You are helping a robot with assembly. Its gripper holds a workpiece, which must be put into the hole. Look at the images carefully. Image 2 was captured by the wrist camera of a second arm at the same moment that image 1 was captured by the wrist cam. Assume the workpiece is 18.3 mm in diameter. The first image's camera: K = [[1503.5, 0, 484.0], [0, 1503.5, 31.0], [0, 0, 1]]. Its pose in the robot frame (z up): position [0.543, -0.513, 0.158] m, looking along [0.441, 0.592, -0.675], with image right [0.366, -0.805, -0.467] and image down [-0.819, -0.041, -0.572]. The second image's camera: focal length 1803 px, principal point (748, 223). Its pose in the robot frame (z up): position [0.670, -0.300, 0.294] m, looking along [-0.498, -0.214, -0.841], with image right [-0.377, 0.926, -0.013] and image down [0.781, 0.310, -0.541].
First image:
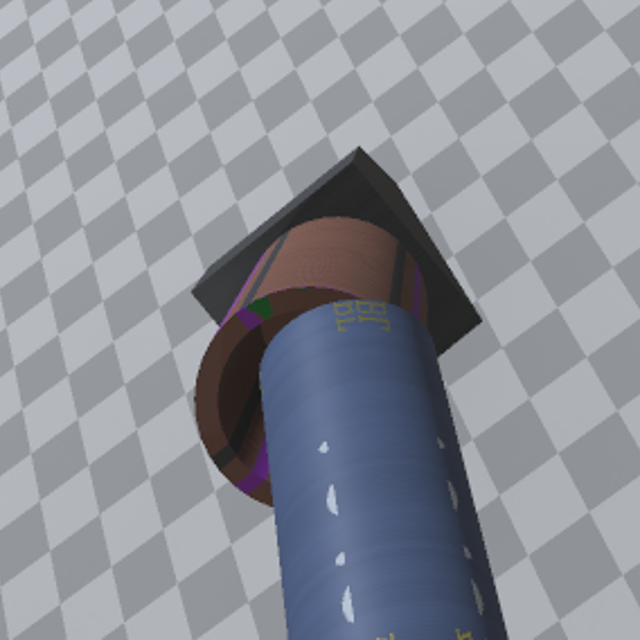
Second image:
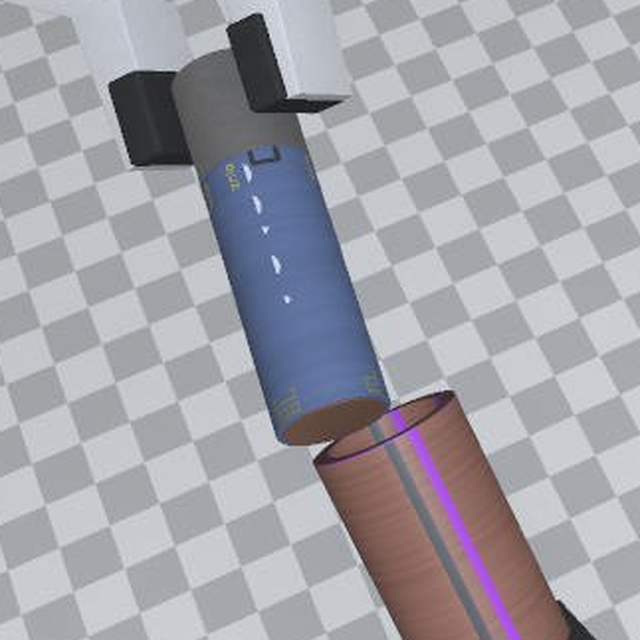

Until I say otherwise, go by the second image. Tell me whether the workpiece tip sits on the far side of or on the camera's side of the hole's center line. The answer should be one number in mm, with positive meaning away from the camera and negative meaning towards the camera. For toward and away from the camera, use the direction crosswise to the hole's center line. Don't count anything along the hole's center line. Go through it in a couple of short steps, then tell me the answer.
The second image: tip at (335, 422), hole at (384, 427)
The first image: tip at (348, 365), hole at (309, 400)
Let g be the gap along the axis, d the offset away from the second image's camera, and s the offset to the right in the second image
s ≈ -6.5 mm
In the second image it looks 4.1 mm out along the axis: 0.98 g + 0.18 d = 4.1
In the first image it looks 2.8 mm across the axis (right is positive): 0.8 d - 0.6 s = 2.8
Solving: g = 4.4 mm, d = -1.4 mm
=> -1.4

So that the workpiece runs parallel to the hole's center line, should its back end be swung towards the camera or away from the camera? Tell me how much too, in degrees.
towards, 29°
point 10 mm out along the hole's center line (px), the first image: (301, 429)
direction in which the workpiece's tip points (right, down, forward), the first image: [-0.20, -0.51, 0.84]
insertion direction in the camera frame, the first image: [-0.03, -0.05, 1.00]
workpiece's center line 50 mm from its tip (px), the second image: (249, 151)
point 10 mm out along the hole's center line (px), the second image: (356, 371)
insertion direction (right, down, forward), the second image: [0.40, 0.90, 0.17]
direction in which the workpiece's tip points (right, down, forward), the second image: [0.36, 0.86, -0.35]
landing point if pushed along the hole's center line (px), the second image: (347, 447)
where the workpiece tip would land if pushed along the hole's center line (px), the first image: (350, 354)
